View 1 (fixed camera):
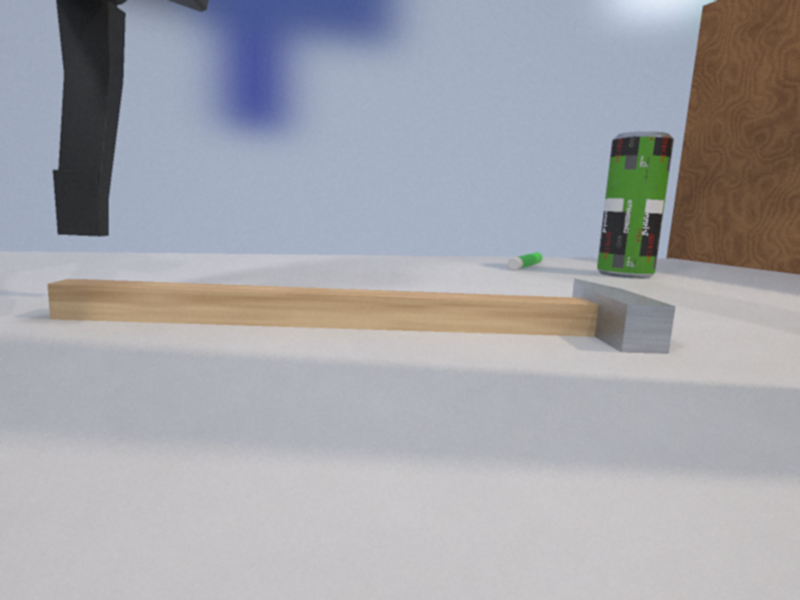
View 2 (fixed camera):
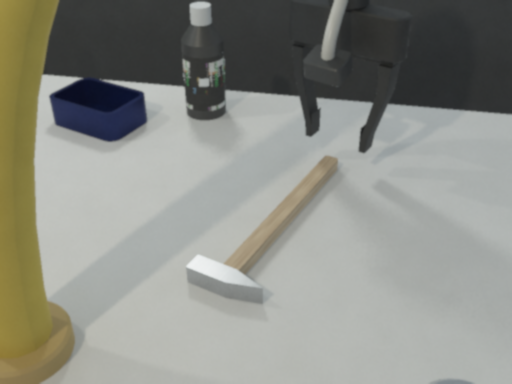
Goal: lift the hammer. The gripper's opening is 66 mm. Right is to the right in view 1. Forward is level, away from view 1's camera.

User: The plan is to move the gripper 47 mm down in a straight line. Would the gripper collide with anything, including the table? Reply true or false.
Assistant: true
